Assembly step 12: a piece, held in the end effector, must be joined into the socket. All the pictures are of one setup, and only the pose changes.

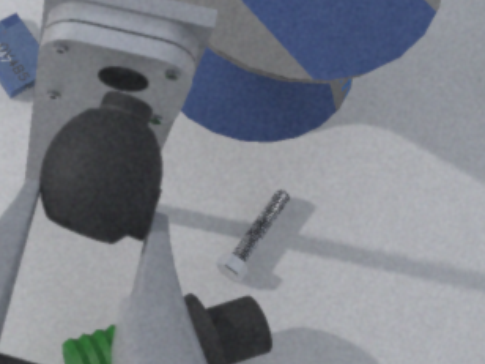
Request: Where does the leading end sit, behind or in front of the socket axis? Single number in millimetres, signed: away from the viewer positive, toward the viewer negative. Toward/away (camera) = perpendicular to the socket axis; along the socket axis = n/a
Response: -5.1
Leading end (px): [129, 101]
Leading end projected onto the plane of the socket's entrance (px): [135, 72]

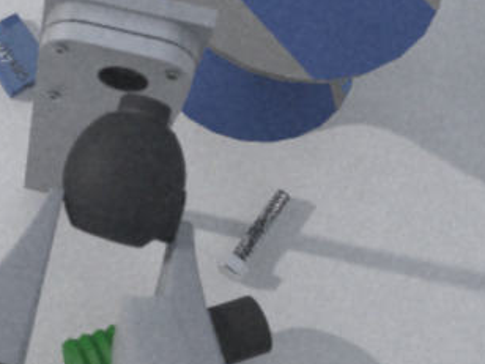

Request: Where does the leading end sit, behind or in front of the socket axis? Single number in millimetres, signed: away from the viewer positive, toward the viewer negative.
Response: -8.1
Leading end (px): [147, 102]
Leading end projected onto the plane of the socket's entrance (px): [153, 70]

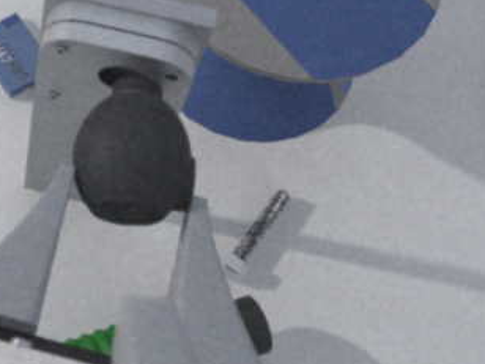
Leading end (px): [137, 87]
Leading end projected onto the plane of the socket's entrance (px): [138, 82]

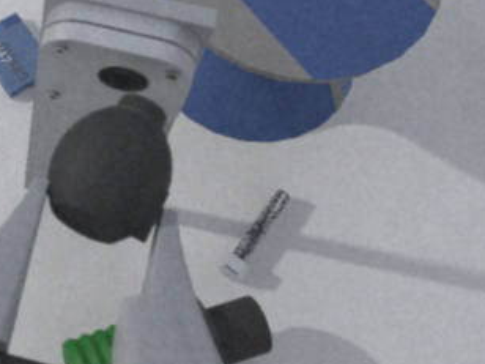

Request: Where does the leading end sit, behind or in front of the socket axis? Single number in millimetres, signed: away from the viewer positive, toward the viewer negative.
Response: -2.6
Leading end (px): [143, 108]
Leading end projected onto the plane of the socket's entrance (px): [149, 80]

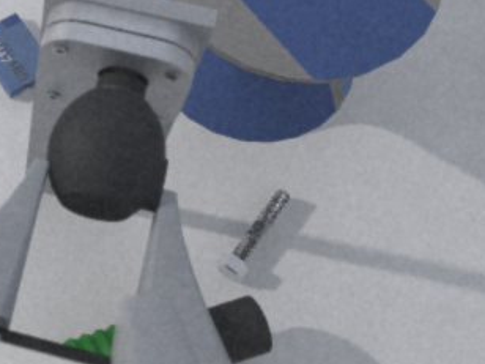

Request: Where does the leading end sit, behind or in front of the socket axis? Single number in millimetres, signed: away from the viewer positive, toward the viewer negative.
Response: 0.0
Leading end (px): [121, 84]
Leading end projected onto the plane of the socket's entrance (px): [123, 79]

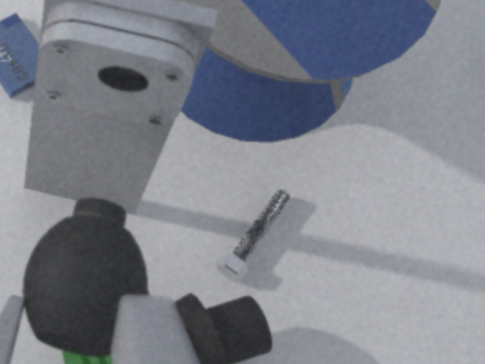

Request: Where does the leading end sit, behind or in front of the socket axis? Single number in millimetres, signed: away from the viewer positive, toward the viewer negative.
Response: 2.6
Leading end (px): [101, 207]
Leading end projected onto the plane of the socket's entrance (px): [128, 85]

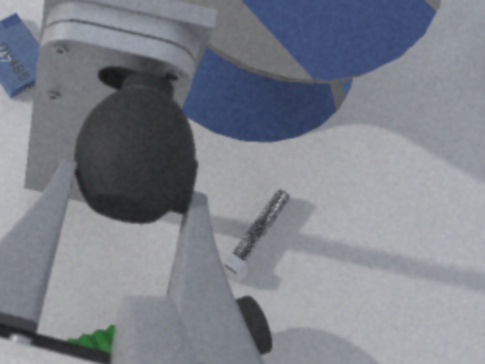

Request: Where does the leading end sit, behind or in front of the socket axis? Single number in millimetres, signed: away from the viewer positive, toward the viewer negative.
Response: -2.5
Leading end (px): [149, 84]
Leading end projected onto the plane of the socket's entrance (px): [150, 80]
